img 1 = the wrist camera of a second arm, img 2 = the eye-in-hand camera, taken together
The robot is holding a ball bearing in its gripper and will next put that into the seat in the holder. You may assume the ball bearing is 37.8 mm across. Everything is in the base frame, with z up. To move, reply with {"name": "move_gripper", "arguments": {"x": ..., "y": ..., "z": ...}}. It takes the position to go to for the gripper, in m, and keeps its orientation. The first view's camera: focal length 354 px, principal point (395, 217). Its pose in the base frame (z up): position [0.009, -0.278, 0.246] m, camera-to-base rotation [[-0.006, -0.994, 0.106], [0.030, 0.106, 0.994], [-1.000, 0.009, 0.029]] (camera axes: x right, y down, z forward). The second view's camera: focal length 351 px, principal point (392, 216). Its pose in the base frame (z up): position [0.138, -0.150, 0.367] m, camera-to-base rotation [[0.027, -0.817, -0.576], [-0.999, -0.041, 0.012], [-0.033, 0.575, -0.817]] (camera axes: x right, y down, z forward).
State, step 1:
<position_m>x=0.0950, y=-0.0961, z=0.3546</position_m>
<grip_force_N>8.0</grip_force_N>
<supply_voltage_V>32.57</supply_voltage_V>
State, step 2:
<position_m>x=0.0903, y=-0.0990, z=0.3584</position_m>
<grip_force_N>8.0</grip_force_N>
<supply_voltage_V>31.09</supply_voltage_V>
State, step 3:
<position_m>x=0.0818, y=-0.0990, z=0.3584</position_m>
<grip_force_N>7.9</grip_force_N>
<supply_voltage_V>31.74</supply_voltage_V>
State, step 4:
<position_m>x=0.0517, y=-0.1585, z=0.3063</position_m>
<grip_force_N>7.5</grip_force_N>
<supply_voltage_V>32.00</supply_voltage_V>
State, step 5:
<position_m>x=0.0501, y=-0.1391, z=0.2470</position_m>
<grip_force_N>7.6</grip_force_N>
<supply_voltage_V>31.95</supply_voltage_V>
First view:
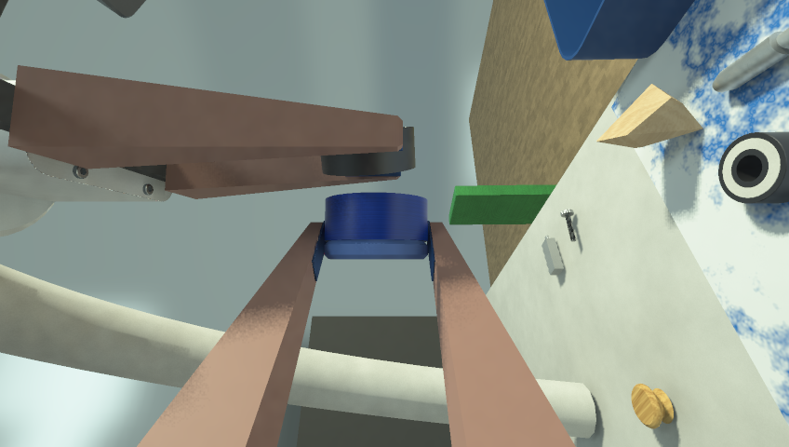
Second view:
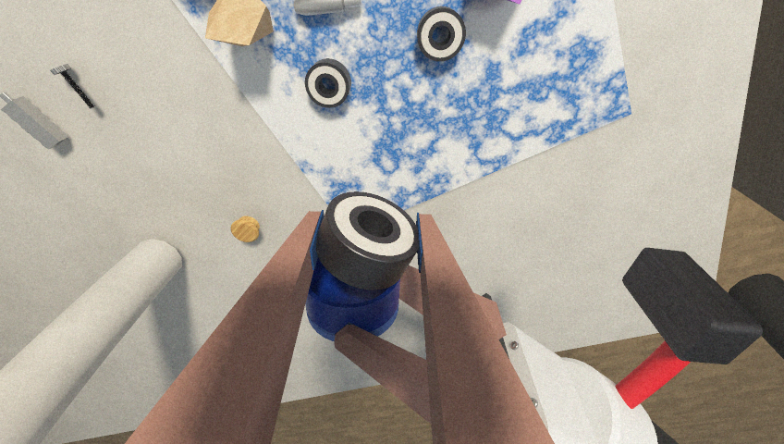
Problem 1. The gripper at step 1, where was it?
x=0.0950, y=-0.0961, z=0.3546

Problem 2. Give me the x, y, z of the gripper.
x=0.0501, y=-0.1391, z=0.2470

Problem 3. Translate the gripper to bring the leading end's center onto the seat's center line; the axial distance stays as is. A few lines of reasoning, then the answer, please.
Now at x=0.0501, y=-0.1391, z=0.2470
Move by x=0.0000, y=0.0051, z=-0.0027
x: 0.0501 + 0.0000 = 0.0501
y: -0.1391 + 0.0051 = -0.1340
z: 0.2470 - 0.0027 = 0.2443
Answer: {"name": "move_gripper", "arguments": {"x": 0.0501, "y": -0.1340, "z": 0.2443}}

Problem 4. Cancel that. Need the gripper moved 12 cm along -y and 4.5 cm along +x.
{"name": "move_gripper", "arguments": {"x": 0.0951, "y": -0.2591, "z": 0.2470}}
